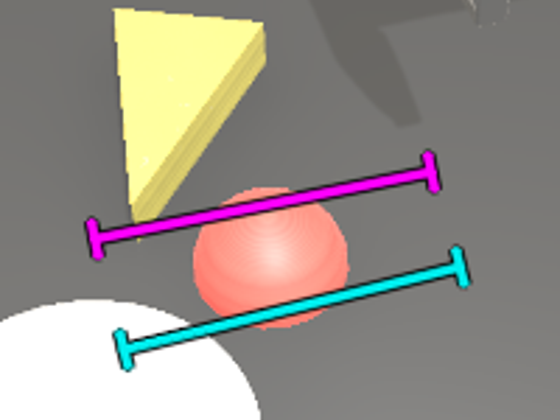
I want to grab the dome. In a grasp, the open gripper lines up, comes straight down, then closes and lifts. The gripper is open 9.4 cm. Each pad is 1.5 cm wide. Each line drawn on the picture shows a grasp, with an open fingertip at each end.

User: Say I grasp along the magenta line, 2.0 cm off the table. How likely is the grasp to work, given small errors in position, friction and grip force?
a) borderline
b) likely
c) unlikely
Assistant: c
